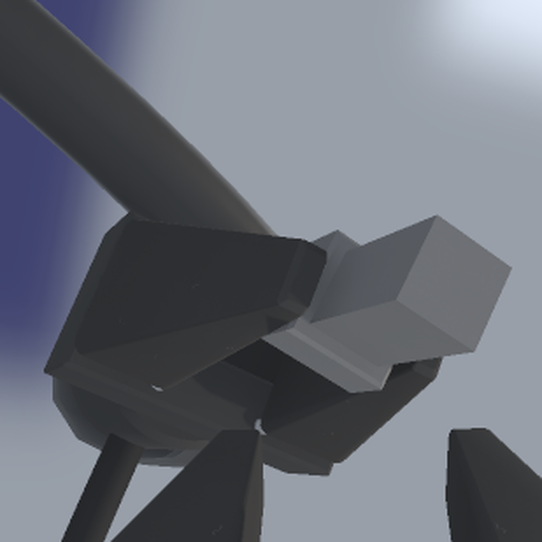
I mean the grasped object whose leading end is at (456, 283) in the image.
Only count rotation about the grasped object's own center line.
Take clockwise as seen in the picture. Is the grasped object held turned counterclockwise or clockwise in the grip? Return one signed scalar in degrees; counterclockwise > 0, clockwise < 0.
-6
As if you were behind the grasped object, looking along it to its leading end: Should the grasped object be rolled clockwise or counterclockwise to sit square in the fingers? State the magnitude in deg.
6 degrees clockwise
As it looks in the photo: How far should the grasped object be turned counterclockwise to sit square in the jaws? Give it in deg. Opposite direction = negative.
6
